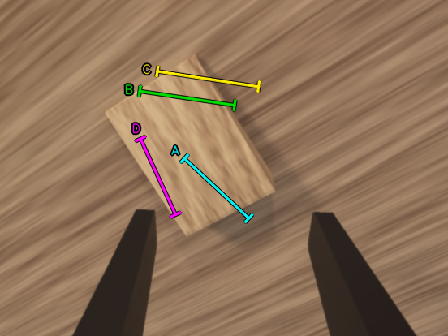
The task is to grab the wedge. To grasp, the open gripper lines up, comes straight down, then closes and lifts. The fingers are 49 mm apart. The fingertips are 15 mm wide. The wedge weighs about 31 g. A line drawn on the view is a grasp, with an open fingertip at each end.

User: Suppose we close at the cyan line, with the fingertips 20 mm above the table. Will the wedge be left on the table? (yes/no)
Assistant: yes
